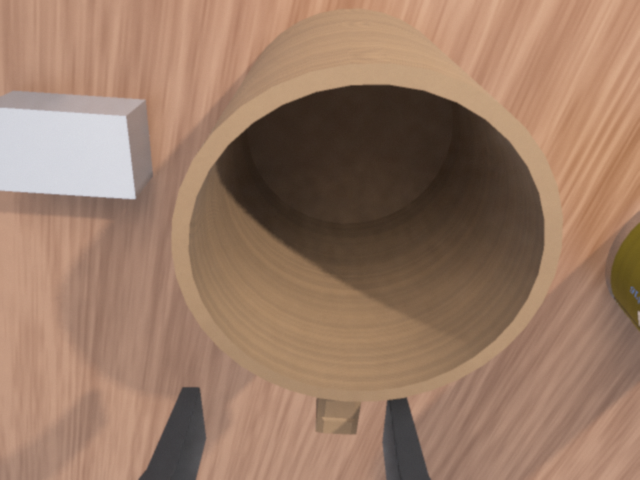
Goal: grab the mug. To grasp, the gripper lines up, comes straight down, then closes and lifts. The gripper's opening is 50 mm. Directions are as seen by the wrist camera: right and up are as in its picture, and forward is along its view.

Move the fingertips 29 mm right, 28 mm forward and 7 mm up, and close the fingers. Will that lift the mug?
Yes.
